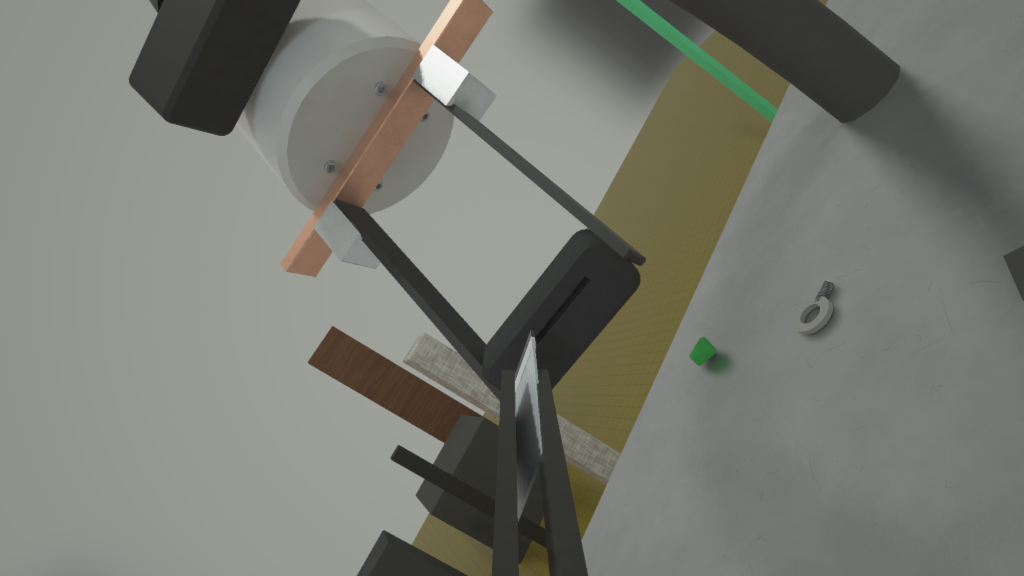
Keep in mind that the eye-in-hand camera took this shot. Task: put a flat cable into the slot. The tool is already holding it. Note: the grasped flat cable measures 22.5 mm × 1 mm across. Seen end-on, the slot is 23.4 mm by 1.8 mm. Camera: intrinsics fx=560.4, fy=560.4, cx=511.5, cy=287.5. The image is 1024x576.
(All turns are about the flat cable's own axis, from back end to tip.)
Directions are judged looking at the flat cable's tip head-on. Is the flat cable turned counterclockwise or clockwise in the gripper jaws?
counterclockwise

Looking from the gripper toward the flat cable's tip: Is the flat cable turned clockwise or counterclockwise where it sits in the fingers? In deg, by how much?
clockwise, 18 degrees

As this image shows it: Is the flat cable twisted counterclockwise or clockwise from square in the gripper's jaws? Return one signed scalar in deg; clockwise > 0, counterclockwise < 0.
18
